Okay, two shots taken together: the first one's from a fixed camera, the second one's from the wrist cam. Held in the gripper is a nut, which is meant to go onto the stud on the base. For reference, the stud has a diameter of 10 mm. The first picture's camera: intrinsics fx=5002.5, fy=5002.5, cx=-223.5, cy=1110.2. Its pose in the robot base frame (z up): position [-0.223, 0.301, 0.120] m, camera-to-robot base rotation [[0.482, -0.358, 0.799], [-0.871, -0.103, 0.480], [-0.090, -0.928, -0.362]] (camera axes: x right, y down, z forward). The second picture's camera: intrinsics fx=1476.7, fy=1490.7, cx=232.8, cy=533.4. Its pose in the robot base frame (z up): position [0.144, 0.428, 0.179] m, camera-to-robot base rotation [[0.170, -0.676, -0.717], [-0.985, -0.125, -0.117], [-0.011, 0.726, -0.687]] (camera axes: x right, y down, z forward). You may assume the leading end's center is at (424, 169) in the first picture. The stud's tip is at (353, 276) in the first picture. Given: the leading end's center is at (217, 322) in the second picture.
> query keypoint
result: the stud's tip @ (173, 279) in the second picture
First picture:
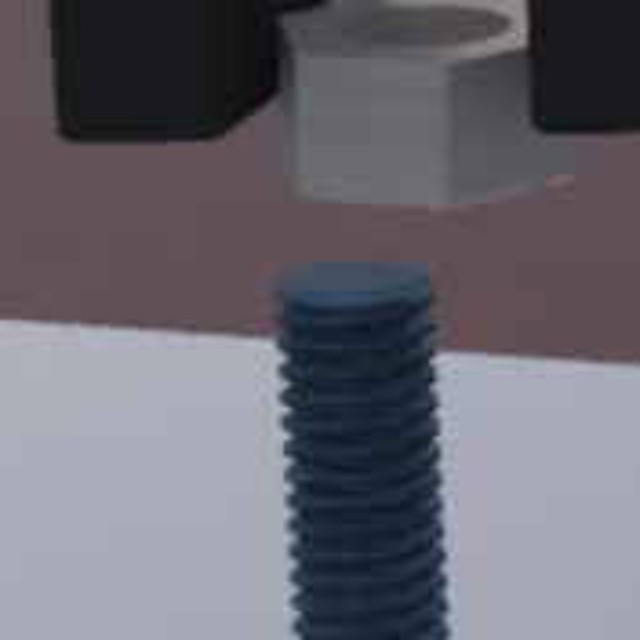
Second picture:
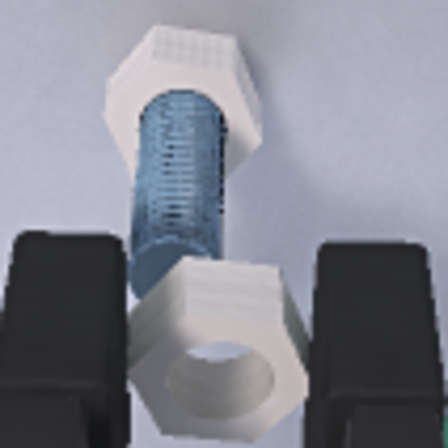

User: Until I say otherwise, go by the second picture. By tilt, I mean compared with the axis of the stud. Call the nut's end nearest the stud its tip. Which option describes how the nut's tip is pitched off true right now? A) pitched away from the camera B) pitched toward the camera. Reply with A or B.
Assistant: B
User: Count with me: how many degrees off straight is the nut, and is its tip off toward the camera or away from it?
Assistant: 3 degrees, toward the camera.
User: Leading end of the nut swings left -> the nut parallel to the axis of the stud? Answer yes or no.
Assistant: No
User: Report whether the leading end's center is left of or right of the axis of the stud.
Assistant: Right
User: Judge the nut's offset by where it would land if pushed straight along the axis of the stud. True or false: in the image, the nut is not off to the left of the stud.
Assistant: True
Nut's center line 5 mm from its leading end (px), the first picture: (423, 85)
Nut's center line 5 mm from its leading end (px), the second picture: (219, 356)
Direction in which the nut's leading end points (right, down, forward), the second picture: [-0.04, -0.77, 0.64]
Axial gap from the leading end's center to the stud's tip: 6.4 mm
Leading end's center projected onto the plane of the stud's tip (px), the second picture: (219, 282)
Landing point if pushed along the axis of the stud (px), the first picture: (429, 276)
